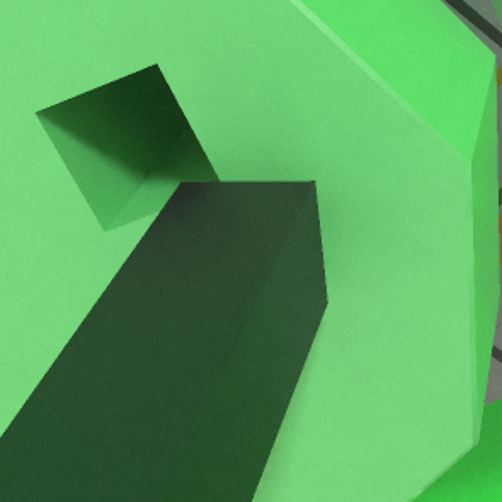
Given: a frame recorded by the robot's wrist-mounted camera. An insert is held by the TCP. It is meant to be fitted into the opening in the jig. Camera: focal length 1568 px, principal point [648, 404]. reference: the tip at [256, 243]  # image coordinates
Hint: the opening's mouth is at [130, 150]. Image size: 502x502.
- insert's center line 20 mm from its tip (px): [206, 337]
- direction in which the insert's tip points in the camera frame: [-0.03, -0.46, 0.89]
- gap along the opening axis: 0.23 cm
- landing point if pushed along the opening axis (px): [261, 234]
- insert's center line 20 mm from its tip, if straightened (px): [206, 337]
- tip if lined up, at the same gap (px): [123, 158]
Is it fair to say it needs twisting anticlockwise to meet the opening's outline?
Yes
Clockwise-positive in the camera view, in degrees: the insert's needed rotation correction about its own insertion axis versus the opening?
-21°
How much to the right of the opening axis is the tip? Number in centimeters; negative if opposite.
1.07
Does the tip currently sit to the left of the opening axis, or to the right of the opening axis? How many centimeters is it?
1.07 cm right
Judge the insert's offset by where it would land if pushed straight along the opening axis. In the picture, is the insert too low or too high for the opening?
It's too low in the picture.
